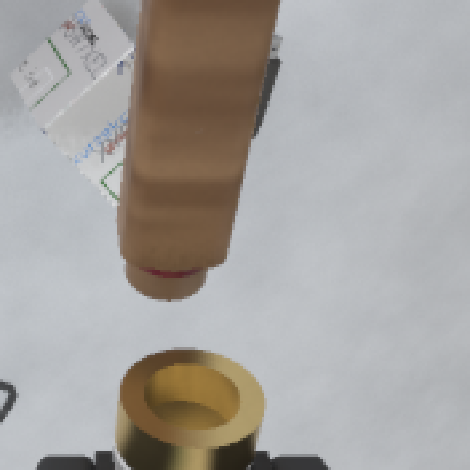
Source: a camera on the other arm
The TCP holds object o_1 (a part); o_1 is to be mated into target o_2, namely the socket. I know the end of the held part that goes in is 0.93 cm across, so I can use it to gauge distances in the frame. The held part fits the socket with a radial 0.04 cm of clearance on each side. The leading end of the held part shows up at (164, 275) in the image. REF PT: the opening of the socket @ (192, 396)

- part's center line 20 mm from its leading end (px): (189, 119)

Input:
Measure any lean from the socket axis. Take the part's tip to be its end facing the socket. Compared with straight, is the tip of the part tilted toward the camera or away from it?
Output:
The tip is tilted 3° away from the camera.

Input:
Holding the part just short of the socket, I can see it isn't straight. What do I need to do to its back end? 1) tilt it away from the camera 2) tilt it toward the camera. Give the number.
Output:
1

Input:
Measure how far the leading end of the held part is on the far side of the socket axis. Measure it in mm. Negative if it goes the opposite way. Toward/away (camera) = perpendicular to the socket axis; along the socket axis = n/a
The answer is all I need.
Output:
17.3

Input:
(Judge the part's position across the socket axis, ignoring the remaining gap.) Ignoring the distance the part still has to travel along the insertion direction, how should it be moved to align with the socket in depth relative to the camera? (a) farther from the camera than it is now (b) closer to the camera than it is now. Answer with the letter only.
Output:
b
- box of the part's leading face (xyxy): [126, 250, 203, 300]
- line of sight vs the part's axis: 51°
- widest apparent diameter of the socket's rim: 98 px
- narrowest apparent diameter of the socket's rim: 65 px
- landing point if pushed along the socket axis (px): (162, 289)
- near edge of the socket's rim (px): (187, 429)

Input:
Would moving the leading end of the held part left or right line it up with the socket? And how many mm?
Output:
4.9 mm right

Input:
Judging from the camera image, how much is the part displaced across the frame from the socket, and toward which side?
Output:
4.9 mm toward the left

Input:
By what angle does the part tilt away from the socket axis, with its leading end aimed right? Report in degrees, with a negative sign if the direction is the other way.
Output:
-1
